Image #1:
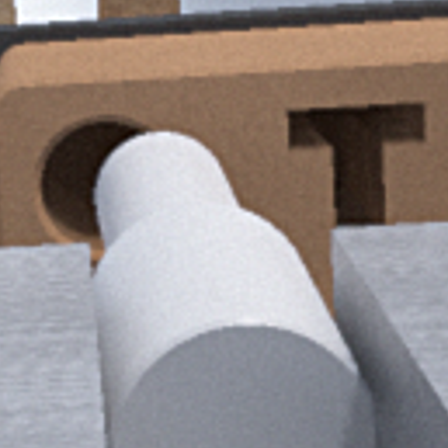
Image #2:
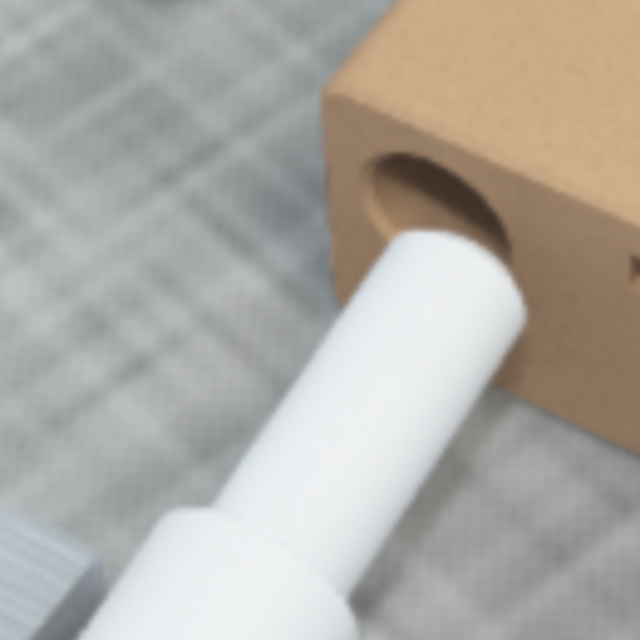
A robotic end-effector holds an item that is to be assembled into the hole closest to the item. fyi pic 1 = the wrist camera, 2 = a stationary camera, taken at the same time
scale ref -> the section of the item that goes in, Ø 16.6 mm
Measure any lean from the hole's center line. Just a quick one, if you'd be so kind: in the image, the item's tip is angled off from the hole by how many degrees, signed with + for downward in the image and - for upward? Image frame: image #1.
-5°
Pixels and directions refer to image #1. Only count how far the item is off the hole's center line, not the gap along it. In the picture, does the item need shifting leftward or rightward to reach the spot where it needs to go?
It needs shifting leftward.
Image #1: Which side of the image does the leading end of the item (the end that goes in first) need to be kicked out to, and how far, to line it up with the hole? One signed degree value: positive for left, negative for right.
-2°
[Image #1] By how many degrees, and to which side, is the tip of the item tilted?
2° to the left
